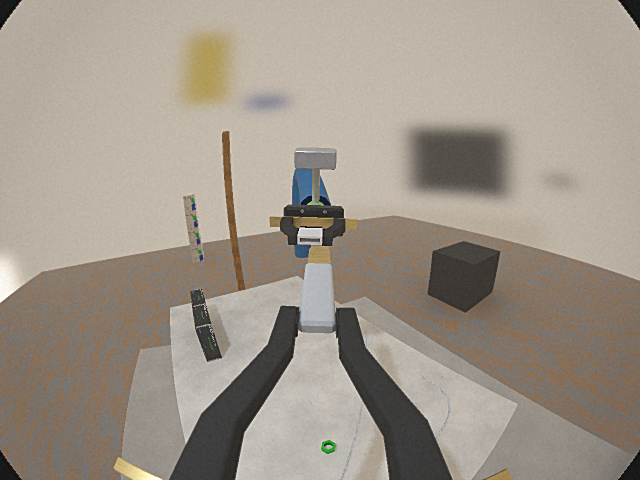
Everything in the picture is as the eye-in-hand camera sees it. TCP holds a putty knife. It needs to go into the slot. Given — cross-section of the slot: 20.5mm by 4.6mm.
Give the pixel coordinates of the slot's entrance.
(309, 240)
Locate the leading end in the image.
(319, 246)
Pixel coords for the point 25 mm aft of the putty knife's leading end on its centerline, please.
(319, 259)
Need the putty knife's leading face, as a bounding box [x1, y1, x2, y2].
[312, 245, 326, 247]
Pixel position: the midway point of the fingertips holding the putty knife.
(317, 314)
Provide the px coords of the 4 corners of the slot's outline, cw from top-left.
(299, 238), (319, 238), (319, 242), (299, 242)
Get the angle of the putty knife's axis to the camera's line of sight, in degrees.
25°
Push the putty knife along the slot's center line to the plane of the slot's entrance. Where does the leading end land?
(319, 236)
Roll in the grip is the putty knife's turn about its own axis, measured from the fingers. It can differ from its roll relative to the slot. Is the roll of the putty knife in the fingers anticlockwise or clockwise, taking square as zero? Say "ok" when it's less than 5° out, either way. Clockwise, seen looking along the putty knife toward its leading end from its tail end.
ok
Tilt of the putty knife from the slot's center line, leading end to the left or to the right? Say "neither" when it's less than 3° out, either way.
neither
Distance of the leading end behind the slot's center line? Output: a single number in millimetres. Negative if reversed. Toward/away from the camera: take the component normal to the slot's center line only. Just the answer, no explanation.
-5.1
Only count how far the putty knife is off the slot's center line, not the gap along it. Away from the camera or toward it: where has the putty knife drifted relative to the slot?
Toward it
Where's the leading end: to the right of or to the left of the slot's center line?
Right
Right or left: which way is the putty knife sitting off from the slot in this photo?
right
